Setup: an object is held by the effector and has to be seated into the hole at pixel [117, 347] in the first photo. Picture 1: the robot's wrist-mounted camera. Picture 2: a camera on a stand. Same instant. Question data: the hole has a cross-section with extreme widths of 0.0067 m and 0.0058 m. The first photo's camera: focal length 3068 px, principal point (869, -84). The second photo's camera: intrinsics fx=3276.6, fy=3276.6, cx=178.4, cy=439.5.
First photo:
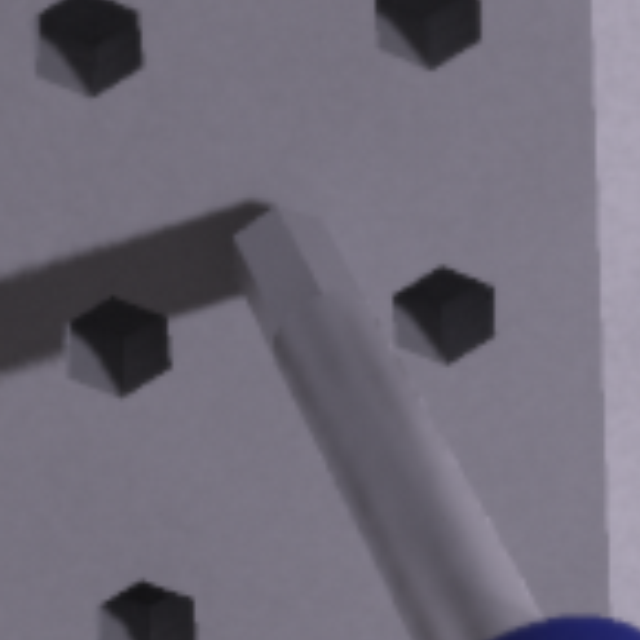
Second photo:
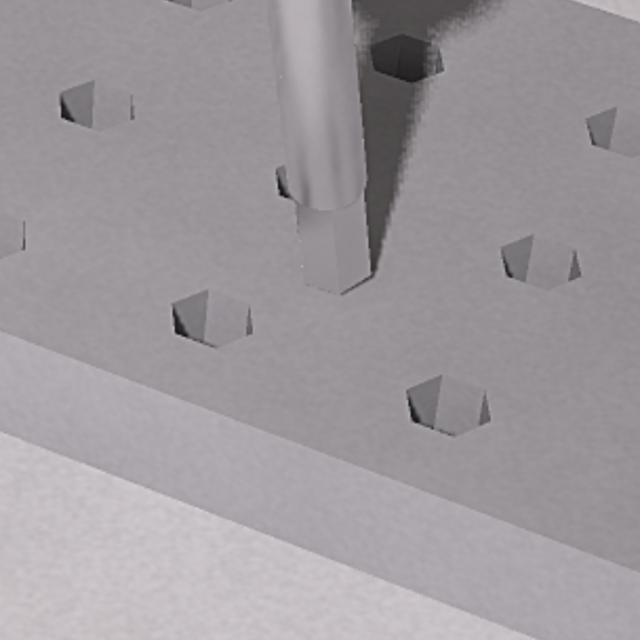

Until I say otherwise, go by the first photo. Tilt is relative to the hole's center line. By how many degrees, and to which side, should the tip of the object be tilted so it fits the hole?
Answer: 13° to the right

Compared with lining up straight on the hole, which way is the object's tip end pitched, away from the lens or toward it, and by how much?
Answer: Toward the lens, 4°

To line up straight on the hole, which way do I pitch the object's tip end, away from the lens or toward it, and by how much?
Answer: Away from the lens, 4°

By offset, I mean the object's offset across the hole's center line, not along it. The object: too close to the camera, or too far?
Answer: Too close

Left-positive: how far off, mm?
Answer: -8.9 mm

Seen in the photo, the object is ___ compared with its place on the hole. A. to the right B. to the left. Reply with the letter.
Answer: A

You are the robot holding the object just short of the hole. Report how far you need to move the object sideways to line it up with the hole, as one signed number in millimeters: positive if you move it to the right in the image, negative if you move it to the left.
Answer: -8.9 mm
